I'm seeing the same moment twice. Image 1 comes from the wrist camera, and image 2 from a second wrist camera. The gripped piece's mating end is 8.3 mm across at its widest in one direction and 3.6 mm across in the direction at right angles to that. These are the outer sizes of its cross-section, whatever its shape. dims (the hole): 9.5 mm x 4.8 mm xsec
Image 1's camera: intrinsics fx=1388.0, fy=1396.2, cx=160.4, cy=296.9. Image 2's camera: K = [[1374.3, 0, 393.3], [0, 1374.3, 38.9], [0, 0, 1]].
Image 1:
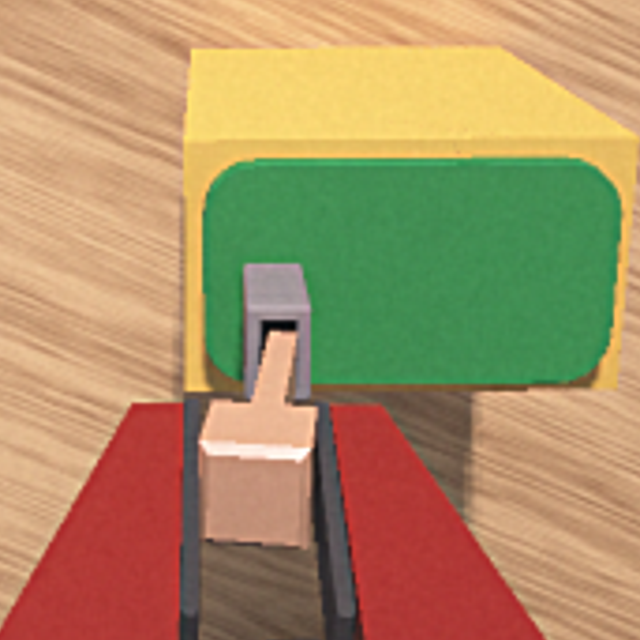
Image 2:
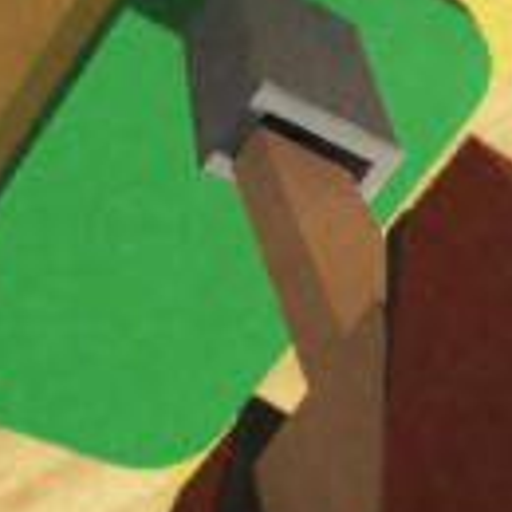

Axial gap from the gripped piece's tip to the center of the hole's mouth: 0.4 mm
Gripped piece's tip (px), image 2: (290, 166)
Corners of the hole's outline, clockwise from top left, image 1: (260, 321), (297, 321), (296, 388), (260, 388)
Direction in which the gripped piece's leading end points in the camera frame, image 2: [-0.26, -0.38, 0.89]
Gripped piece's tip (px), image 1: (282, 361)
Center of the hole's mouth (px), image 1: (278, 355)
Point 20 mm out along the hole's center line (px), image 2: (347, 344)
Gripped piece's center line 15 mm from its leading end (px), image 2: (337, 275)
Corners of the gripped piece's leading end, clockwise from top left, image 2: (257, 122), (349, 169), (323, 208), (229, 163)
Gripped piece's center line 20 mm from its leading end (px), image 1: (270, 419)
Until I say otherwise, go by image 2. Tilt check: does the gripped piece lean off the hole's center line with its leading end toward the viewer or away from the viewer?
Away
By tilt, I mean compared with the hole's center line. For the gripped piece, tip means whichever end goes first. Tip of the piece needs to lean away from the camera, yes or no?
No
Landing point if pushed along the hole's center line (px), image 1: (282, 360)
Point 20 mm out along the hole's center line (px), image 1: (286, 412)
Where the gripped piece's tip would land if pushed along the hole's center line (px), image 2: (290, 164)
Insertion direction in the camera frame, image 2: [-0.19, -0.48, 0.86]
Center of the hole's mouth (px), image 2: (302, 162)
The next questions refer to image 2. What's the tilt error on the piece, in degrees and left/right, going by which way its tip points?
5° left
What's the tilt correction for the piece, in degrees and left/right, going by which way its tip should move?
5° right
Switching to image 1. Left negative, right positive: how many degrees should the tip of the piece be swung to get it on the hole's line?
-7°
